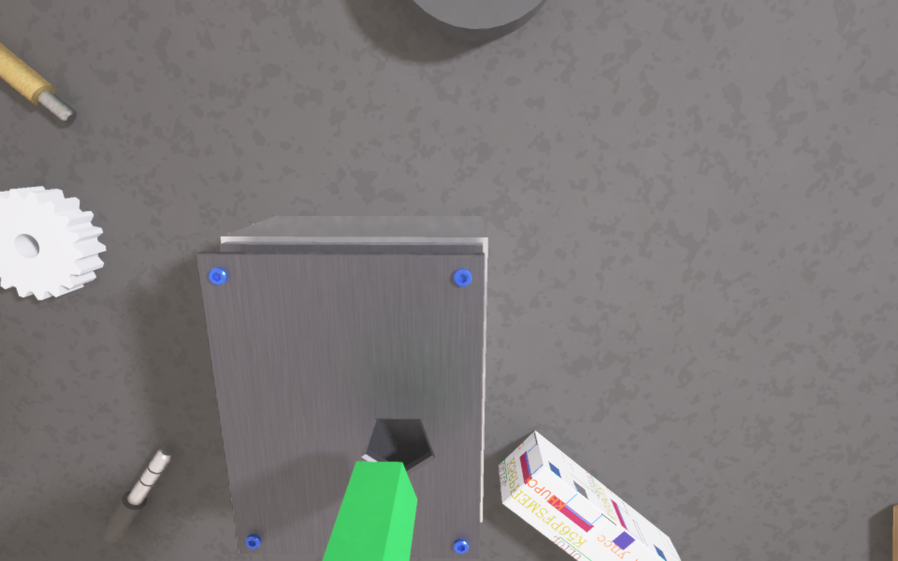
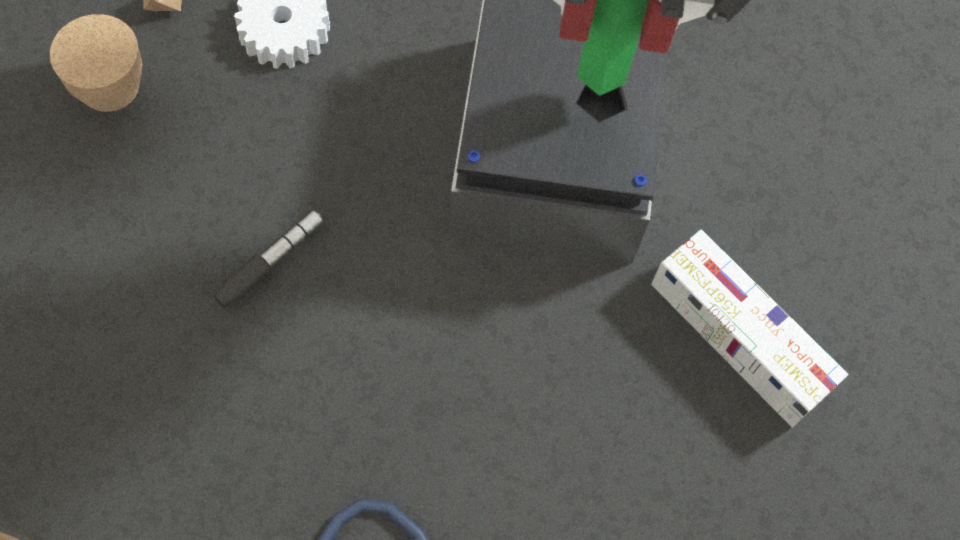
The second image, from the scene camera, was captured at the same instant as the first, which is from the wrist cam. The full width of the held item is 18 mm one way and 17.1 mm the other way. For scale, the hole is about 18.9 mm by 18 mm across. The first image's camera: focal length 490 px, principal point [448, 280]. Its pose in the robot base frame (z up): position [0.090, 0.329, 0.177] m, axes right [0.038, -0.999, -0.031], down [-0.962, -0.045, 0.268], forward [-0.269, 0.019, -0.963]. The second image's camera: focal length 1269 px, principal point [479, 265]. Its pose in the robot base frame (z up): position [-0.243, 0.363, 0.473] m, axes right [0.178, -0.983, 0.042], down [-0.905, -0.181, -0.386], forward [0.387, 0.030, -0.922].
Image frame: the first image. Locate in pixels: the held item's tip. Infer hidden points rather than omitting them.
[380, 488]
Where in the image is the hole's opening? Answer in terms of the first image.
[398, 447]
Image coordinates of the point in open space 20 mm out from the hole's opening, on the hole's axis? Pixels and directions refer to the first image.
[387, 496]
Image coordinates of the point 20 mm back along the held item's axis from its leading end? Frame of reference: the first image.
[364, 554]
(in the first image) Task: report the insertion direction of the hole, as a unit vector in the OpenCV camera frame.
[0.03, -0.27, 0.96]
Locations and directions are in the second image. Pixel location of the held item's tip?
[602, 73]
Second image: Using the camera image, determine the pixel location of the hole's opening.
[601, 97]
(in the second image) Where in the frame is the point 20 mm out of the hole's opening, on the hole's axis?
[608, 69]
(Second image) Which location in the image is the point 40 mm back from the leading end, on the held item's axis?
[617, 10]
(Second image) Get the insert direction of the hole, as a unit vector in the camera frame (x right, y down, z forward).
[-0.04, 0.39, 0.92]
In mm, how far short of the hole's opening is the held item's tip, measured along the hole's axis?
17 mm
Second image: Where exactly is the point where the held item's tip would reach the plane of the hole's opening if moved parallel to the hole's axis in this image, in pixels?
[596, 97]
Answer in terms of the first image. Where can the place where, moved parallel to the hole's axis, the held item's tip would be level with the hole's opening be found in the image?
[390, 447]
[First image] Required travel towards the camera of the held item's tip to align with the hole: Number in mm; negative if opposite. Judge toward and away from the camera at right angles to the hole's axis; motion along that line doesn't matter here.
1
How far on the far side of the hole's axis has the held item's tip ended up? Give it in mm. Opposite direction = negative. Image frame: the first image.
1
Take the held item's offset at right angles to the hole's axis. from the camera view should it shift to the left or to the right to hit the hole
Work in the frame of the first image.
to the right
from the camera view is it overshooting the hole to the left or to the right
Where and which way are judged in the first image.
to the left
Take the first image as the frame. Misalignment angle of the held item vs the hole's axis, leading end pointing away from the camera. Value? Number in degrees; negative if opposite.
0.0
